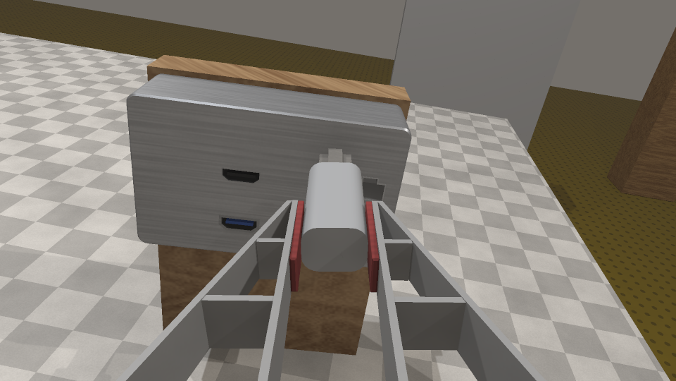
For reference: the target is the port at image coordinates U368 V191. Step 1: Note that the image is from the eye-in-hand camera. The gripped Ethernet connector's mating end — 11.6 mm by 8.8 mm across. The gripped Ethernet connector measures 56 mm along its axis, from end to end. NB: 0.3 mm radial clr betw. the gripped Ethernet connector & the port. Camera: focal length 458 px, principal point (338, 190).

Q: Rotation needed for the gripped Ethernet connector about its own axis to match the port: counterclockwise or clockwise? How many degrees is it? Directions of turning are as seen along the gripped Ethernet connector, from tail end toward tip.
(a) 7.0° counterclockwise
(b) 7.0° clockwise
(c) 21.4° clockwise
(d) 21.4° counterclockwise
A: b
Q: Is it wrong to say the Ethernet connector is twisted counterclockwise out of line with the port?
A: No
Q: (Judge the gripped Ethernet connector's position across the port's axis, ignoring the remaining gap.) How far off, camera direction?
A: 16.0 mm too close to the camera.
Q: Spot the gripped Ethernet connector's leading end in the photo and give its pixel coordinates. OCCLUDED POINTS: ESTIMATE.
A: (335, 162)
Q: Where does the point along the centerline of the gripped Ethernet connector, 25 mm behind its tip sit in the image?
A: (335, 194)
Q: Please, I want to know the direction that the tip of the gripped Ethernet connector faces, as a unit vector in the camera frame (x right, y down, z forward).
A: [0.00, -0.47, 0.88]
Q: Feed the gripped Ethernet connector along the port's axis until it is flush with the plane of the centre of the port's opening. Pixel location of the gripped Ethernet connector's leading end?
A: (335, 156)
